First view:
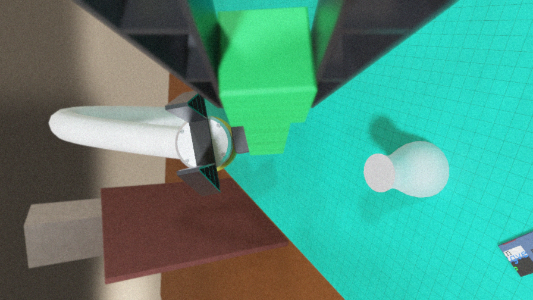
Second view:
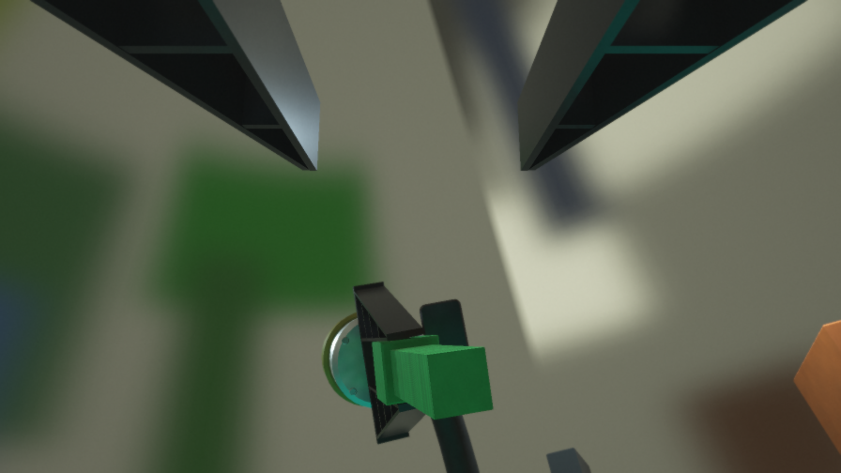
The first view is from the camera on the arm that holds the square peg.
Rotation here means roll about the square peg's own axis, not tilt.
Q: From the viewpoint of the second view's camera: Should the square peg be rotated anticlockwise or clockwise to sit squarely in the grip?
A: anticlockwise
